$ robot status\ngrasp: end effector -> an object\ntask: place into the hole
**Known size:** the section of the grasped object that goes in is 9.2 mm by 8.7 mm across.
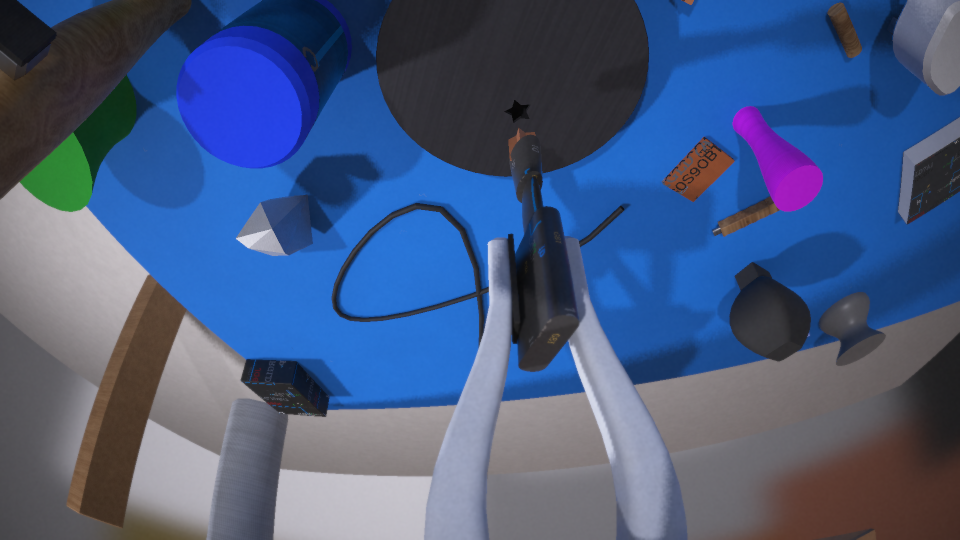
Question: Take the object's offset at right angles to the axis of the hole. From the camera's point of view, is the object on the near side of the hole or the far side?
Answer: The near side.
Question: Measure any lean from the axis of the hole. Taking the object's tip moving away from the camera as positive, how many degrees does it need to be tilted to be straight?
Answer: -4°
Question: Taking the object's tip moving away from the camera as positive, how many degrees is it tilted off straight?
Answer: 4°
